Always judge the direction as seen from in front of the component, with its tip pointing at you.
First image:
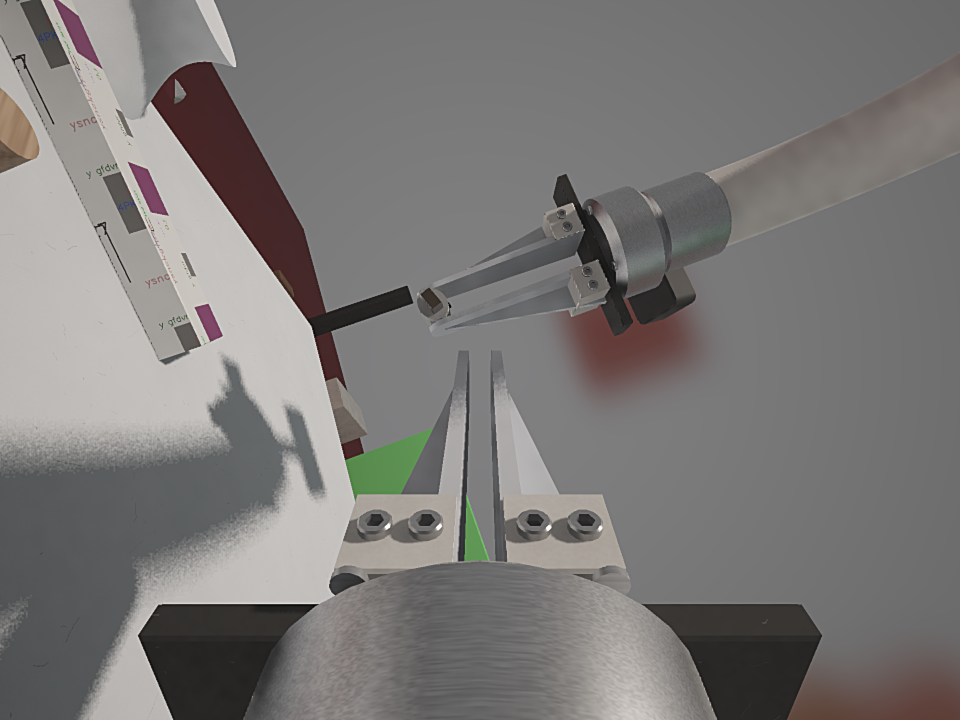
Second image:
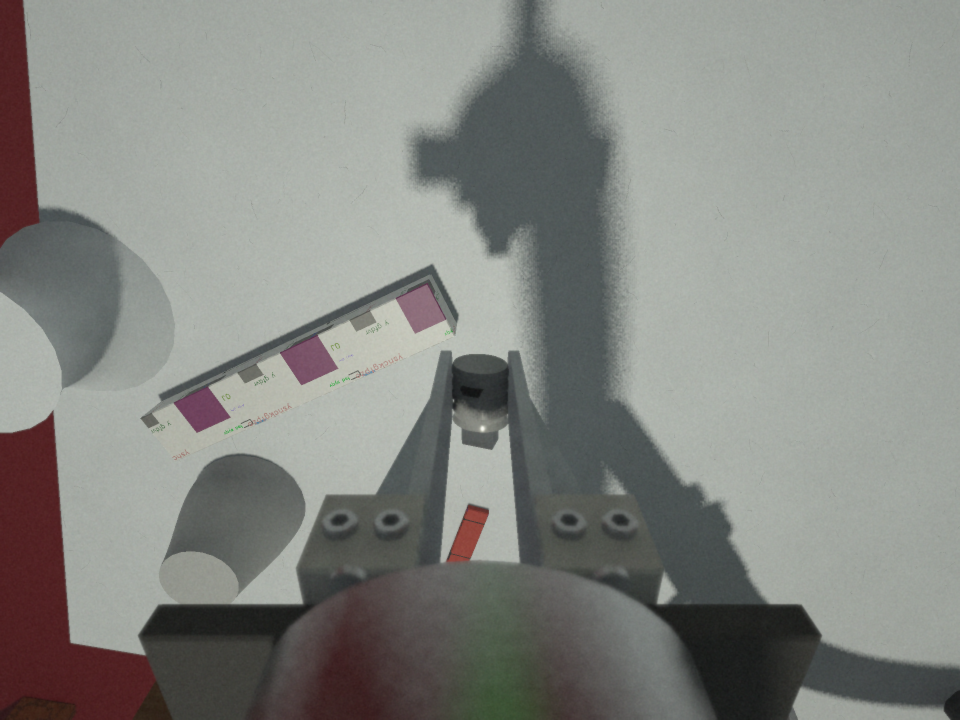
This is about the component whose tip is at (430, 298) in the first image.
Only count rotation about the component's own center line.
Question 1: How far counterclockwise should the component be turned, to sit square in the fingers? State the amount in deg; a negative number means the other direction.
-19
